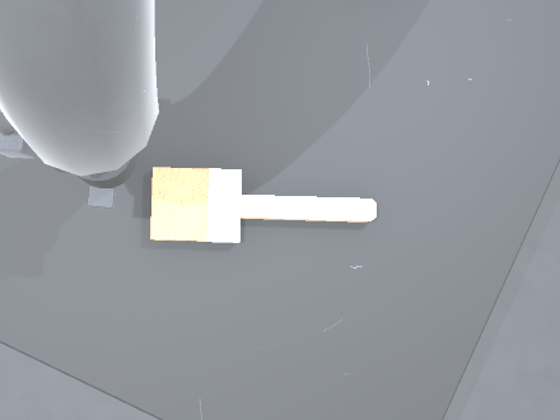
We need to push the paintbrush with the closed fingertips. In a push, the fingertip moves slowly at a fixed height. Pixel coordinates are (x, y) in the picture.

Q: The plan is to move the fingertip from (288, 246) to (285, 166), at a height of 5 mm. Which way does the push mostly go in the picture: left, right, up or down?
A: up

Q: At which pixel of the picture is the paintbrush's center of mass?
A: (235, 206)

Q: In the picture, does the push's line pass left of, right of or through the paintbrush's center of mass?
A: Right of it

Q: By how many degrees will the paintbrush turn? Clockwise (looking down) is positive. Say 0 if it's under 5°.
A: -33
